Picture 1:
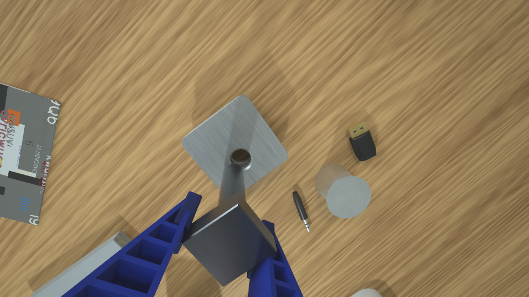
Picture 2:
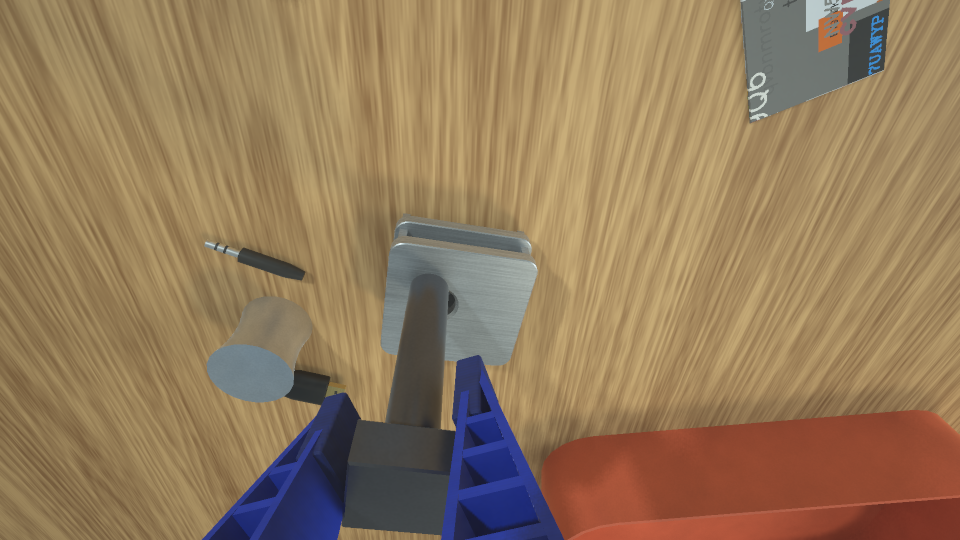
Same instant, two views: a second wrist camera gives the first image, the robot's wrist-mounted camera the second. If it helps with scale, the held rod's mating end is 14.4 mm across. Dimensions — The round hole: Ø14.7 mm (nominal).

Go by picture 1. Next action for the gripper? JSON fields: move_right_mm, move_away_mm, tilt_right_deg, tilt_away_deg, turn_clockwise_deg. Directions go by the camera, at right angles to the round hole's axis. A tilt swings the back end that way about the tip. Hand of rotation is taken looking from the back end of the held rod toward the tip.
{"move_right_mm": 4.9, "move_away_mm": -9.1, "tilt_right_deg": -1, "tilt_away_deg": -1, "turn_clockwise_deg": 0}
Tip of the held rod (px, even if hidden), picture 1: (233, 172)
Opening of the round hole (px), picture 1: (240, 159)
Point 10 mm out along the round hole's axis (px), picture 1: (240, 164)
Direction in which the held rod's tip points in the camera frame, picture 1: [-0.11, -0.25, 0.96]
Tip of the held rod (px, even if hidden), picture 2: (429, 286)
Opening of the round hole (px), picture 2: (436, 304)
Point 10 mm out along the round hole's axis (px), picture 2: (435, 321)
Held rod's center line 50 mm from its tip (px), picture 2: (416, 392)
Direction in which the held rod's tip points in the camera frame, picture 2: [-0.02, -0.56, 0.83]
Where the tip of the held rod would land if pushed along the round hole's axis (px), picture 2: (429, 283)
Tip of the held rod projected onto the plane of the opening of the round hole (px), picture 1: (233, 171)
